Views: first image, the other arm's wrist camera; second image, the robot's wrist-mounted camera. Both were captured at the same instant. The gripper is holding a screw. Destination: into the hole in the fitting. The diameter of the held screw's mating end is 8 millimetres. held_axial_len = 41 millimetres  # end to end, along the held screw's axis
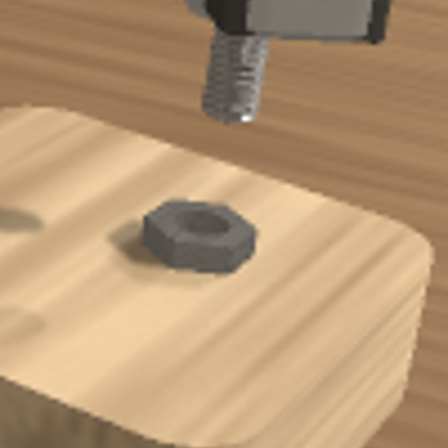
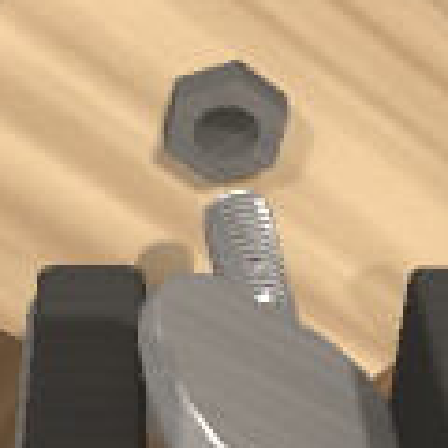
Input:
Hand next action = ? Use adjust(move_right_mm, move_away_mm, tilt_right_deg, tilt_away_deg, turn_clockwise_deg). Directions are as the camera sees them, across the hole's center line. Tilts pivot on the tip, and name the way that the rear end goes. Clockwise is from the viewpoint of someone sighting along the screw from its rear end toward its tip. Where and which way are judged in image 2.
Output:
adjust(-0.2, 1.4, -5, -2, 0)
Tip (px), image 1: (229, 111)
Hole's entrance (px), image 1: (201, 222)
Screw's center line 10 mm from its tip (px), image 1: (239, 46)
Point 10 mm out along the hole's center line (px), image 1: (211, 158)
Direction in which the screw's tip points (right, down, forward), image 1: [-0.11, 0.90, 0.43]
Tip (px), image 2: (236, 214)
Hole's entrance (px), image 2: (226, 132)
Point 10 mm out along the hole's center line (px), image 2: (231, 183)
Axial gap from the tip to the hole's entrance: 17.4 mm
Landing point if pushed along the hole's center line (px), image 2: (227, 124)
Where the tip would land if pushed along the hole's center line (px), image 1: (210, 223)
